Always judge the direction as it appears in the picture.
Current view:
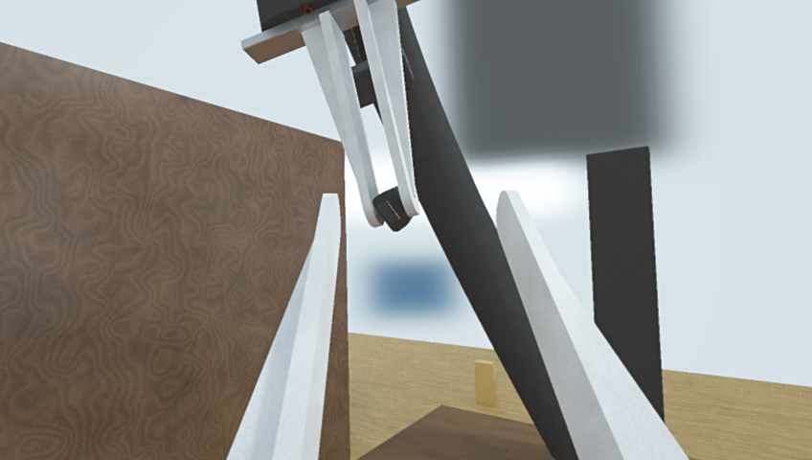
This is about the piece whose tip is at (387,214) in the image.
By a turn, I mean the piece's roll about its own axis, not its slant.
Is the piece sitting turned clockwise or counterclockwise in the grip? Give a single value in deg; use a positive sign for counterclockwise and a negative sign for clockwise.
+20
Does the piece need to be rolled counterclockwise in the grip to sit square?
No
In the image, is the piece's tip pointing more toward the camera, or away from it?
Toward
